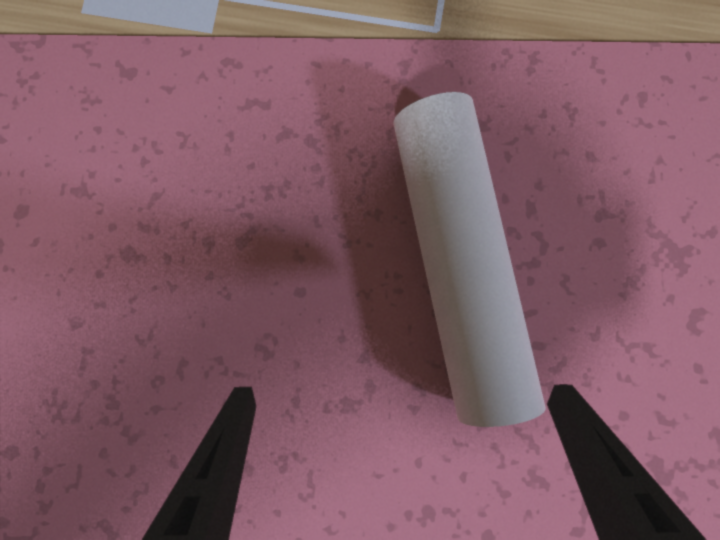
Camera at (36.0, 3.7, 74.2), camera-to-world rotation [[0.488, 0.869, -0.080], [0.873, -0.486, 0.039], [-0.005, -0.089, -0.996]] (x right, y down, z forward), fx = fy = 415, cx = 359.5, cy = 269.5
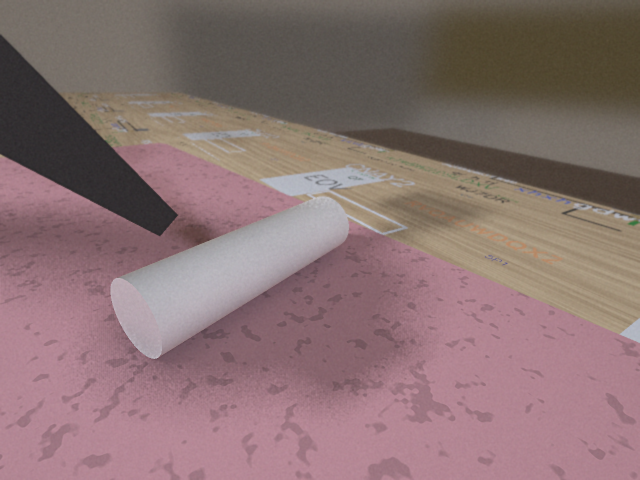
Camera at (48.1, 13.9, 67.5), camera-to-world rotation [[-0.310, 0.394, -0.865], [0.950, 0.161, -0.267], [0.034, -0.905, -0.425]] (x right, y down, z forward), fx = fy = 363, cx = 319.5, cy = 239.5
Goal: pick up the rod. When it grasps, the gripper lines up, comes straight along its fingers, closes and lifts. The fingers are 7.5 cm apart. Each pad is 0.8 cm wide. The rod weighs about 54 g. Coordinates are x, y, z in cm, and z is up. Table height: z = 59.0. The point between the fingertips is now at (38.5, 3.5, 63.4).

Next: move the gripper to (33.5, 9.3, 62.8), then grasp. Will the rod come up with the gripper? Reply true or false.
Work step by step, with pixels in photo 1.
Open fingertips: (358, 134) and (622, 131)
Their height above the table: 3.8 cm
Way in: clear.
Between the pads: nothing. They close 1.0 cm short of it.
Answer: false
